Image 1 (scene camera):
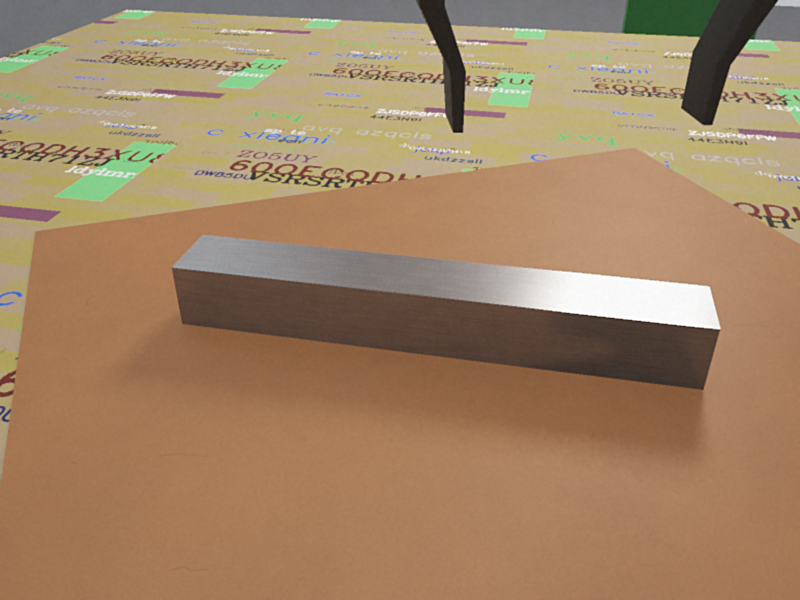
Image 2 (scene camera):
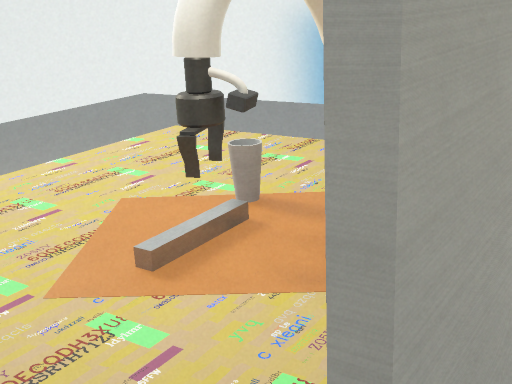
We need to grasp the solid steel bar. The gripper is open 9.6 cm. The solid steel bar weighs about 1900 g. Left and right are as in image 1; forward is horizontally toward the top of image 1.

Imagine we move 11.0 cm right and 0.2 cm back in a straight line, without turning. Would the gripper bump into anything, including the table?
Yes.
